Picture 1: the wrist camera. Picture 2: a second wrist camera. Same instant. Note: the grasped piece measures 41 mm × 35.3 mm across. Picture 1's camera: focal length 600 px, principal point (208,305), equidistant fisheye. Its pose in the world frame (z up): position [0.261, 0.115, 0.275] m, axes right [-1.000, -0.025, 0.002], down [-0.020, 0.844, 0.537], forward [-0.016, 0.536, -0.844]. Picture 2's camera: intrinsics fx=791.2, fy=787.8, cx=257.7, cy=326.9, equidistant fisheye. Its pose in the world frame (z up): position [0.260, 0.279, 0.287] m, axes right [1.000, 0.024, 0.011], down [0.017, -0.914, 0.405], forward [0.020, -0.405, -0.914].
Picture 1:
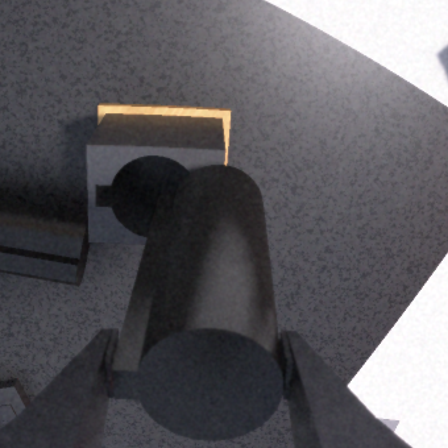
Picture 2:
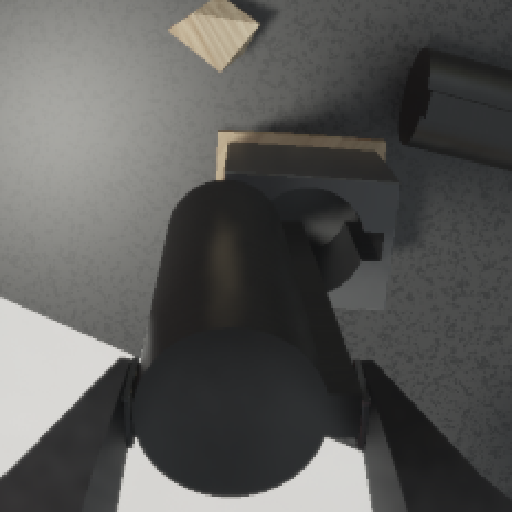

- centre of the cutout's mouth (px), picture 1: (154,198)
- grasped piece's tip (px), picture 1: (218,206)
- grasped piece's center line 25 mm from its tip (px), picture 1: (217,233)
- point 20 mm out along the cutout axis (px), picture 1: (149,218)
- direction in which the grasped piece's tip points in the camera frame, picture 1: [0.04, -0.54, 0.84]
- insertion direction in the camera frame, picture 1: [0.00, -0.54, 0.84]
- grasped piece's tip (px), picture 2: (224,235)
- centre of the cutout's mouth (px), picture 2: (307,243)
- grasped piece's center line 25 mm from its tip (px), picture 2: (225,262)
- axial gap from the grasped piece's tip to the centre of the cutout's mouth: 0.17 cm
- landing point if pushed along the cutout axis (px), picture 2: (225,233)
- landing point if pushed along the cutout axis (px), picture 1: (218,204)
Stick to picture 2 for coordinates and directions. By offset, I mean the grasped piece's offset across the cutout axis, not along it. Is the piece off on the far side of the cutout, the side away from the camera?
No
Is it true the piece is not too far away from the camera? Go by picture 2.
Yes
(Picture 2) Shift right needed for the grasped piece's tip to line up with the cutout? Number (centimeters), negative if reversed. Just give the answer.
2.52
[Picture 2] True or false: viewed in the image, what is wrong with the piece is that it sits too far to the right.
False
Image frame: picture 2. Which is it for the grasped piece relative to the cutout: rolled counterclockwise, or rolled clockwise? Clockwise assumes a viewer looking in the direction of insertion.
counterclockwise
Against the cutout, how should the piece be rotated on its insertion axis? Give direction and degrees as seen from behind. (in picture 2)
Clockwise 2°
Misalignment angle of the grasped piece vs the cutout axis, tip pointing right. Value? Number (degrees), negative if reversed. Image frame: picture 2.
-2
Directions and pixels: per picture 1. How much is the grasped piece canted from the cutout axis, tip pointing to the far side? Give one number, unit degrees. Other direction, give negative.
0
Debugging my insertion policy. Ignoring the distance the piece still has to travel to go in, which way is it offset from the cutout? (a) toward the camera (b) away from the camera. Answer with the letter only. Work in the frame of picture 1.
b
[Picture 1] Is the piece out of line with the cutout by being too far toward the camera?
No
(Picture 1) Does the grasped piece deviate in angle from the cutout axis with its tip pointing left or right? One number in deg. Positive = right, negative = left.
2
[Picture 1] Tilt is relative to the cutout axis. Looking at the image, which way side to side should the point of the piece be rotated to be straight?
Left
